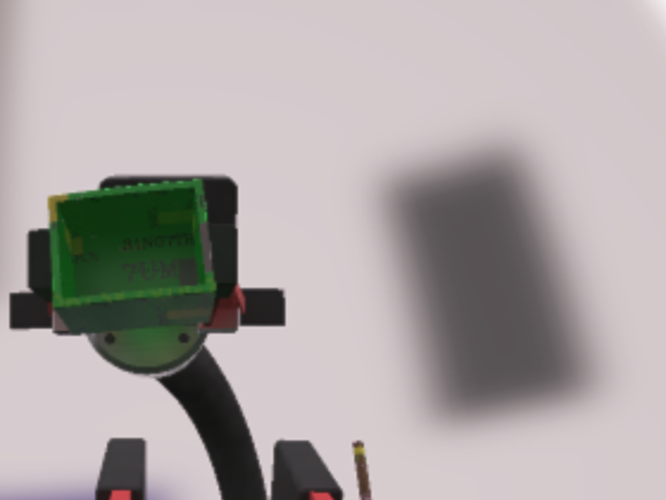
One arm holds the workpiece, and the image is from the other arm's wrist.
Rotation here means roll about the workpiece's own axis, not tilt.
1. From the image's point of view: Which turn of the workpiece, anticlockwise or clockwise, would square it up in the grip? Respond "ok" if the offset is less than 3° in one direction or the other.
clockwise
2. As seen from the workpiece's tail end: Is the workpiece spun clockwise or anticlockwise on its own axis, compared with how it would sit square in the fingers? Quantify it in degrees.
5° clockwise
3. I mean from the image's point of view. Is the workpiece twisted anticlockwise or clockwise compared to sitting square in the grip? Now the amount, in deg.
5° anticlockwise
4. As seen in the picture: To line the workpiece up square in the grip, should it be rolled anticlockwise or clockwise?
clockwise
